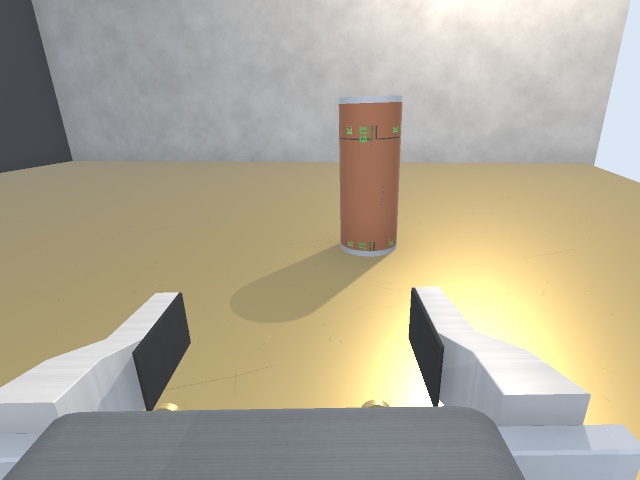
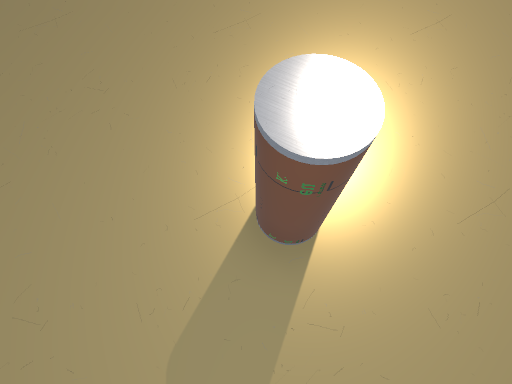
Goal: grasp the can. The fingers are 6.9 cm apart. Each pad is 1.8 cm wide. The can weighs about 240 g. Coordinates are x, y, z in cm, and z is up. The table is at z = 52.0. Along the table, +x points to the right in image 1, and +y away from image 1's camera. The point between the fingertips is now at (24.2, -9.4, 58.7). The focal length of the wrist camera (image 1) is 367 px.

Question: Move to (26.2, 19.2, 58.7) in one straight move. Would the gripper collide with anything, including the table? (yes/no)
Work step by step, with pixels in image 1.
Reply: Path of the gripper's tip: (297, 315) to (332, 167)
Height above the table: 6.7 cm to 6.7 cm
After 20.7 cm, a finger hits the can at (372, 171).
Answer: yes

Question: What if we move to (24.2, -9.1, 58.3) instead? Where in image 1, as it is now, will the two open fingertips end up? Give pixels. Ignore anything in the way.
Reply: (192, 324) and (406, 320)

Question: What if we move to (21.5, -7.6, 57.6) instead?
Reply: (134, 317) and (321, 313)
